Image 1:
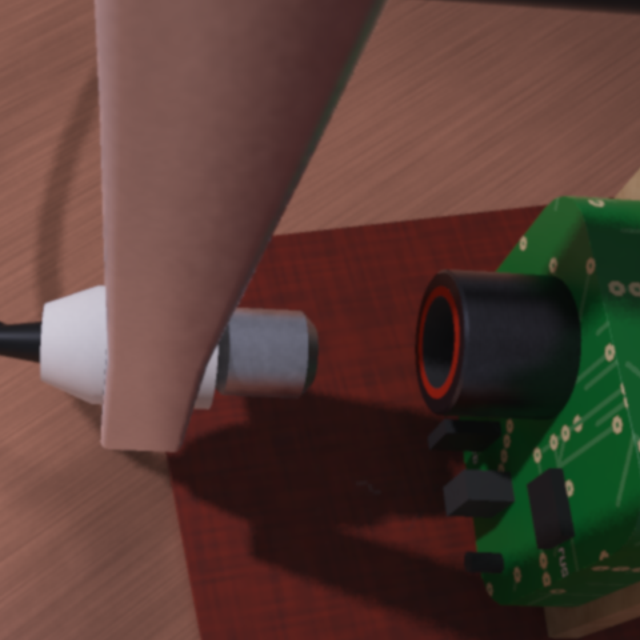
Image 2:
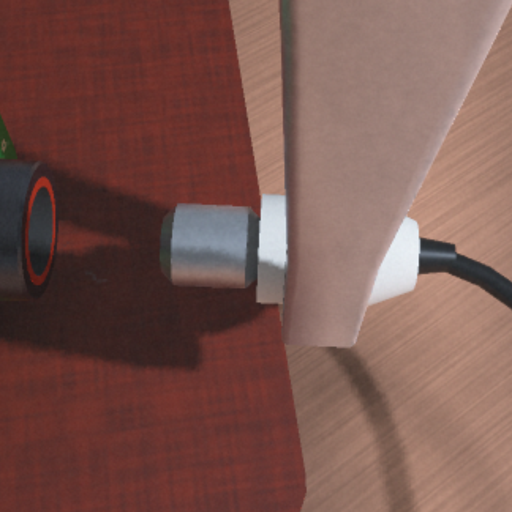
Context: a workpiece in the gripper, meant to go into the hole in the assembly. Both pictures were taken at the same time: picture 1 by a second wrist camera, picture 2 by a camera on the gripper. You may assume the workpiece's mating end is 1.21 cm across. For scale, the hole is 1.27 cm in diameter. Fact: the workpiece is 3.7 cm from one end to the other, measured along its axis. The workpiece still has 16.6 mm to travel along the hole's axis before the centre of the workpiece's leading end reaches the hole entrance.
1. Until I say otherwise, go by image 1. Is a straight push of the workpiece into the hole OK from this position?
Not yet. Move the workpiece 0.0026 m up in the image and 0.0031 m closer to the camera. Then push it straight in.
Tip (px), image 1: (311,355)
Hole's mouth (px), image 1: (438,342)
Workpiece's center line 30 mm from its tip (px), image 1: (93,344)
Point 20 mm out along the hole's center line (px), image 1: (292,335)
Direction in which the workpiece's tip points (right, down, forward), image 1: [1.00, 0.05, 0.06]
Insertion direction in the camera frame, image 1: [1.00, 0.05, 0.06]
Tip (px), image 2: (164,243)
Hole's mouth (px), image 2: (41,231)
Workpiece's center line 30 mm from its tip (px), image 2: (368,253)
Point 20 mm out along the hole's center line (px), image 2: (184,238)
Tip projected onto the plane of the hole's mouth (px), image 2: (48,238)
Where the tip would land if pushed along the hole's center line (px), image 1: (429,360)
